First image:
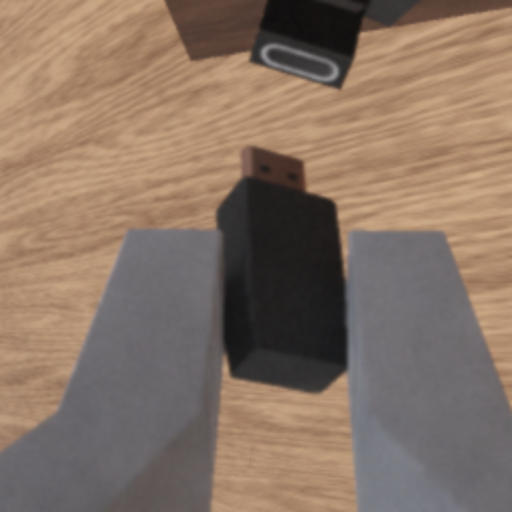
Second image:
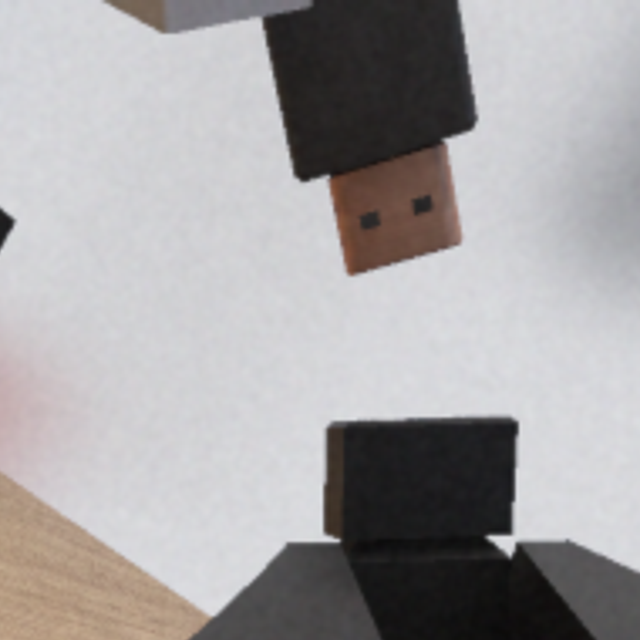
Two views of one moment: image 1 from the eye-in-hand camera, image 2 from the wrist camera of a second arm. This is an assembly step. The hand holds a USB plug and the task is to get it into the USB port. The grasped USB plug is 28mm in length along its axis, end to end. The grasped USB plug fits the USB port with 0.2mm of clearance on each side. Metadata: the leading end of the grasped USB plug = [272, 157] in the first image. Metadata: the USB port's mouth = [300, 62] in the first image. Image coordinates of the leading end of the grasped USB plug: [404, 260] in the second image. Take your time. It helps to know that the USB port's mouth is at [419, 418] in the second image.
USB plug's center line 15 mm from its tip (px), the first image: [280, 262]
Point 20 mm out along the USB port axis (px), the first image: [266, 194]
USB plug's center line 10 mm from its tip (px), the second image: [377, 112]
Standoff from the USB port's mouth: 11.0 mm
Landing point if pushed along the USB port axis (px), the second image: [400, 418]
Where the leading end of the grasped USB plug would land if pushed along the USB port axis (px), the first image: [289, 89]
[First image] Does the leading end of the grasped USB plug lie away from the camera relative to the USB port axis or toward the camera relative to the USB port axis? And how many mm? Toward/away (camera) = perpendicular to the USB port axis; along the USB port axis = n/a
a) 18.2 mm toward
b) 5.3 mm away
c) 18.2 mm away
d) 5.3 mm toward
b
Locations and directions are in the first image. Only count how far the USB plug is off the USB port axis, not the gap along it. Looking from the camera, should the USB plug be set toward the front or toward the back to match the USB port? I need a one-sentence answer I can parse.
It should be set toward the front.
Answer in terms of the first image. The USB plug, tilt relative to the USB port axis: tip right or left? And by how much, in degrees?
Left, 15°
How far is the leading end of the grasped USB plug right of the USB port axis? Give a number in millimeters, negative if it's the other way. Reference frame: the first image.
-0.4
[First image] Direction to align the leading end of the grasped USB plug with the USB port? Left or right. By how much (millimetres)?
Right, 0.4 mm
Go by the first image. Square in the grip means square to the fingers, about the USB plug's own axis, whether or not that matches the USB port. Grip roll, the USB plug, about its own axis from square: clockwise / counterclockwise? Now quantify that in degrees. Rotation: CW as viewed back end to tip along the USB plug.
Clockwise, 28°
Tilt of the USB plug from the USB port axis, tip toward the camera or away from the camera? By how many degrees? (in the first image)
Away, 4°
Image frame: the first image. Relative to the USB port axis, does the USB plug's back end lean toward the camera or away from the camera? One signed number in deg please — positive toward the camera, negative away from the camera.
4
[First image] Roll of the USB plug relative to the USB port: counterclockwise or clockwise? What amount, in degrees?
Clockwise, 14°
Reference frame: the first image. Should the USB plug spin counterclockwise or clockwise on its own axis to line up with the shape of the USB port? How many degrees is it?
Counterclockwise, 14°
